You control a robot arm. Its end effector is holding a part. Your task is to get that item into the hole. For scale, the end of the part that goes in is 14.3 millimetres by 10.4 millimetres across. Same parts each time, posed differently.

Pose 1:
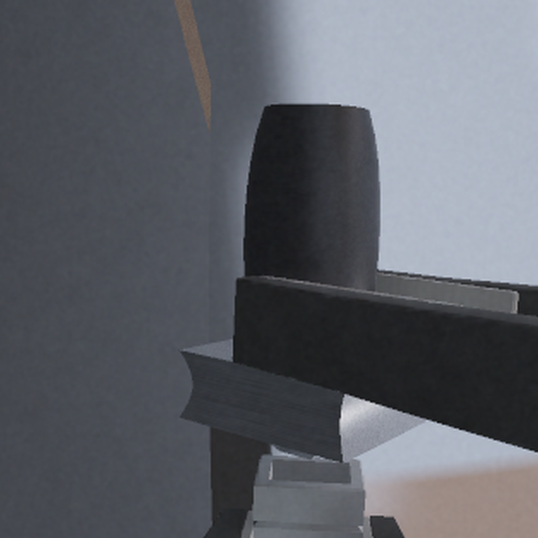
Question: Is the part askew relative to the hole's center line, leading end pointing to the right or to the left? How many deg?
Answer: 1° right

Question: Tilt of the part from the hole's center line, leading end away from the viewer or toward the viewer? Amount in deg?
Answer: 0°

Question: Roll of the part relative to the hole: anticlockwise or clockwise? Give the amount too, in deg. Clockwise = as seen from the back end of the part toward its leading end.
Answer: 34° clockwise

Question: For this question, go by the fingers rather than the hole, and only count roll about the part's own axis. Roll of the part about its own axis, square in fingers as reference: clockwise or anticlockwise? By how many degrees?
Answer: 0°

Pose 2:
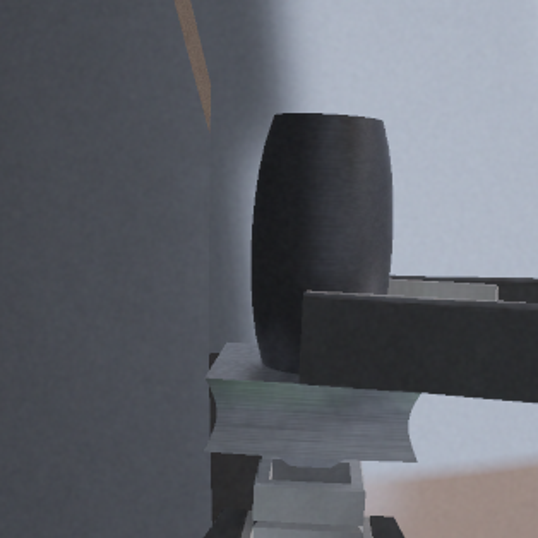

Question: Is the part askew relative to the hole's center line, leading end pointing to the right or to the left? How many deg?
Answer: 0°

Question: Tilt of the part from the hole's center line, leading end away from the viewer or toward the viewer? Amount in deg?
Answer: 0°

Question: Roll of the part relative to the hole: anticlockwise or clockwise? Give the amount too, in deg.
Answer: 0°

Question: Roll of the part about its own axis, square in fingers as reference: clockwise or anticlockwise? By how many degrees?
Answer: 0°

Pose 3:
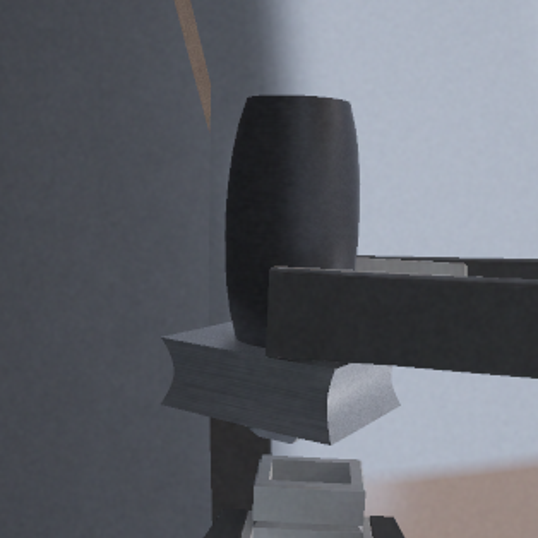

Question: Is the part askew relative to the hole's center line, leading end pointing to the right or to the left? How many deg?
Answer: 0°

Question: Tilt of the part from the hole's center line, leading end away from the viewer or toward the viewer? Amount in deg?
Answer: 0°

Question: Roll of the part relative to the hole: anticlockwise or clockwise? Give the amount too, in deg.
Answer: 28° clockwise

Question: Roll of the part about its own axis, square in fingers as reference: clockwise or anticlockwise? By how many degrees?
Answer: 28° clockwise

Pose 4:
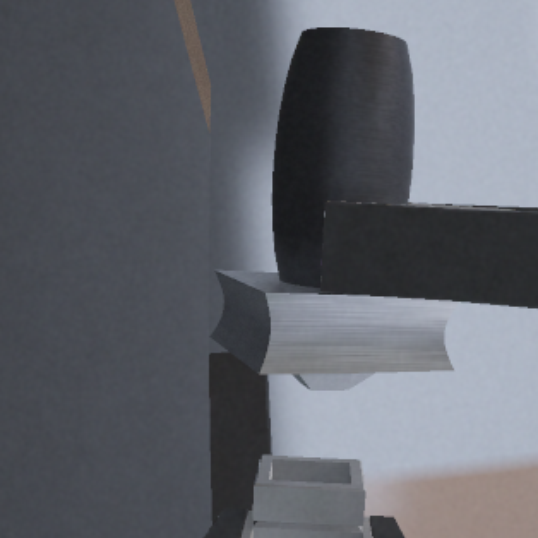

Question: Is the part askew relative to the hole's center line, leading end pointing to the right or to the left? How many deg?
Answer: 2° left

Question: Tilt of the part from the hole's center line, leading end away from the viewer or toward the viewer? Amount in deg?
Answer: 1° toward

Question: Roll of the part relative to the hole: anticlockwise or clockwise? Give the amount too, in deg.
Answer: 24° anticlockwise

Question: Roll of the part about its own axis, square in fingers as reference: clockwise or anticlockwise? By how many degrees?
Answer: 24° anticlockwise

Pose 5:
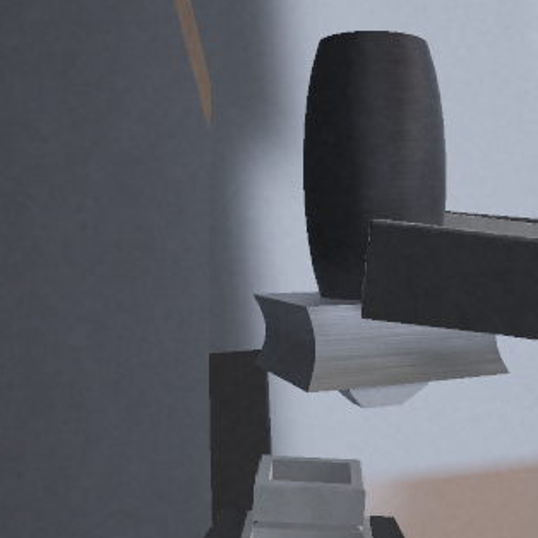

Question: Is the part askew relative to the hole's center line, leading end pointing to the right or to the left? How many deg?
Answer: 4° right

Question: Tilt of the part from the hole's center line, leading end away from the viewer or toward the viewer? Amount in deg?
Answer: 4° toward

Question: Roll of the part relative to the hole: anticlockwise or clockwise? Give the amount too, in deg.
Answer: 21° anticlockwise

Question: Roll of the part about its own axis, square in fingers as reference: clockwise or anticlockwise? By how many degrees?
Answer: 21° anticlockwise

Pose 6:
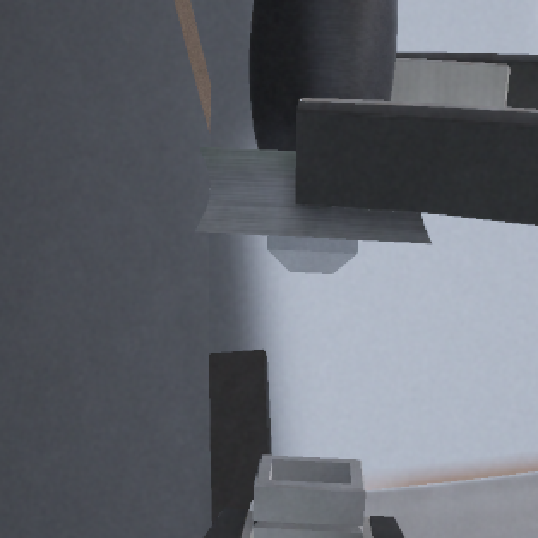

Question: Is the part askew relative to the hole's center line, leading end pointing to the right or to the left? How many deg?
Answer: 0°

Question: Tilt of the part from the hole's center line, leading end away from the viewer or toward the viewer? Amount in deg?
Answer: 2° toward

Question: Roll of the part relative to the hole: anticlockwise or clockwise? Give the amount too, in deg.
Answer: 1° anticlockwise

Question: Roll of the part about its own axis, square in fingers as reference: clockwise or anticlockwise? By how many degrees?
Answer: 2° anticlockwise

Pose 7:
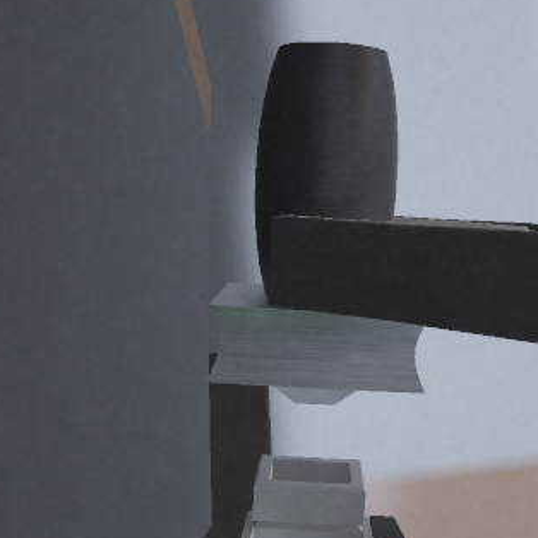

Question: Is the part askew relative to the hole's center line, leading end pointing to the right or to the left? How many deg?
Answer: 0°

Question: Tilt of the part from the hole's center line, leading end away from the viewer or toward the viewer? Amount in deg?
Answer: 0°

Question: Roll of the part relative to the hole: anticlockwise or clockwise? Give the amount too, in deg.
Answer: 0°

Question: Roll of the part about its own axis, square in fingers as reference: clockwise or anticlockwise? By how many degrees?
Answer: 19° anticlockwise

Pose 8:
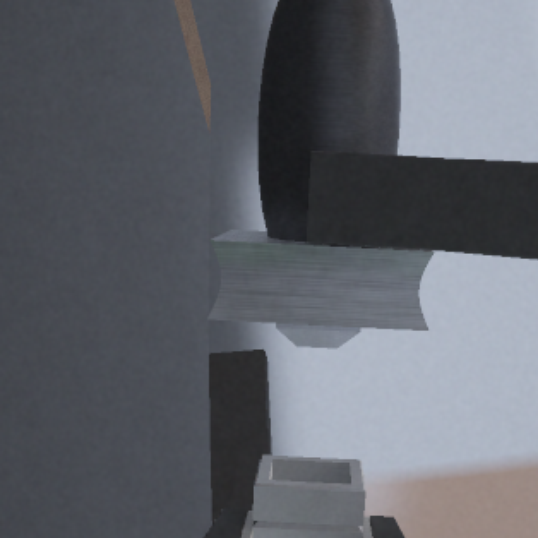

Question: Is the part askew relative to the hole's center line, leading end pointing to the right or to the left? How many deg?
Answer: 0°

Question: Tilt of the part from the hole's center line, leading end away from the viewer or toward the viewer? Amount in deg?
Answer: 0°

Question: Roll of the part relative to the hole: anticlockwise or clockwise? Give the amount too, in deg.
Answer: 0°

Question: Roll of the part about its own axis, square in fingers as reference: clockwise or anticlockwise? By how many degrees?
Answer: 0°
